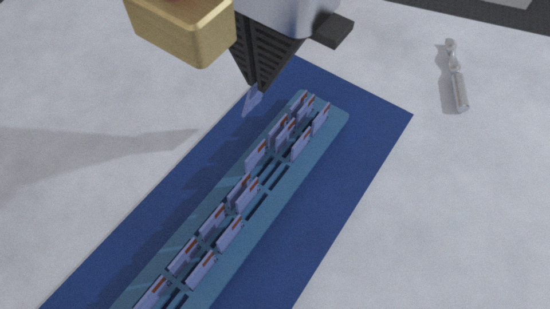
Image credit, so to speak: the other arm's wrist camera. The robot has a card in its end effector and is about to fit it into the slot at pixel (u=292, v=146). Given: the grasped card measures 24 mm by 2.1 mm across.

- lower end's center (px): (251, 108)
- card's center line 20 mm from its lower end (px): (256, 91)
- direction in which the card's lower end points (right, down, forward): [-0.24, 0.51, 0.83]
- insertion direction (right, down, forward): [-0.02, 0.52, 0.86]
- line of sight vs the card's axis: 39 deg
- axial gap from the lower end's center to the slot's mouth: 20.0 mm
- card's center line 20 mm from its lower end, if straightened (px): (250, 91)
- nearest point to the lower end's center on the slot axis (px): (293, 132)
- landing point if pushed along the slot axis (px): (252, 123)
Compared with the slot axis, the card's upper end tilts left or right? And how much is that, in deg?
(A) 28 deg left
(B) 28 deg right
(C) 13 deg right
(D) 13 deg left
C
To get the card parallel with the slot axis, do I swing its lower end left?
no
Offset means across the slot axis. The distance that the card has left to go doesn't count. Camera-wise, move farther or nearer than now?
Nearer
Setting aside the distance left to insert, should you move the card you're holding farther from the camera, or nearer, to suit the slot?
Nearer
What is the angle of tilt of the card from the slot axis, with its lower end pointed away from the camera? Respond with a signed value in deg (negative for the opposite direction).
0
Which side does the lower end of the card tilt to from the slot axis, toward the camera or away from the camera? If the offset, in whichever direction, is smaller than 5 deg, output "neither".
neither
